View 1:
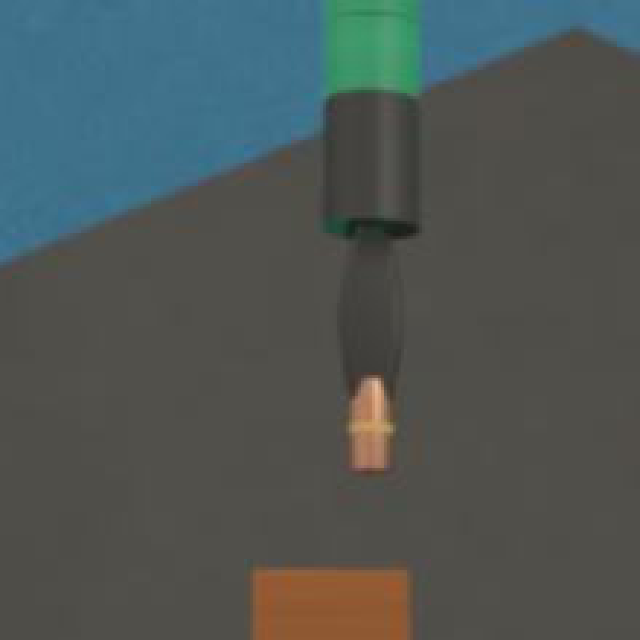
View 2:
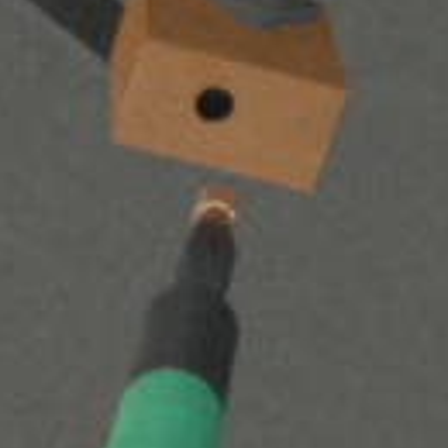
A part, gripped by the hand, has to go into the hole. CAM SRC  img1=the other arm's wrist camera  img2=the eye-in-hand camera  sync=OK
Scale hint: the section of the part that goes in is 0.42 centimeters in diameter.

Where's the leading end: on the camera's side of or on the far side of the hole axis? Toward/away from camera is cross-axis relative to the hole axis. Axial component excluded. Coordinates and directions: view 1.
Far side
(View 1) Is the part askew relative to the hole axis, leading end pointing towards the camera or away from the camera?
Away
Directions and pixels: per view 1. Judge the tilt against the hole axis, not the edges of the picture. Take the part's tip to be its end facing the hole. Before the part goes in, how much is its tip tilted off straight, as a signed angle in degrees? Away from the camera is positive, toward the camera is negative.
+10°
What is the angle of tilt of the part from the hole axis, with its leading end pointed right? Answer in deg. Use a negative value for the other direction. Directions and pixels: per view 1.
-1
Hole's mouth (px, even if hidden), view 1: (321, 596)
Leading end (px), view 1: (370, 471)
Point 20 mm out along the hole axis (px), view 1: (319, 383)
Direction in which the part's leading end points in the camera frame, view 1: [-0.02, 0.91, -0.41]
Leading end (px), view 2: (218, 202)
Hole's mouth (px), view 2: (214, 105)
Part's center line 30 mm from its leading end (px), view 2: (181, 370)
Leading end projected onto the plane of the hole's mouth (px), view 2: (212, 144)
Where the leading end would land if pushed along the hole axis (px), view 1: (373, 600)
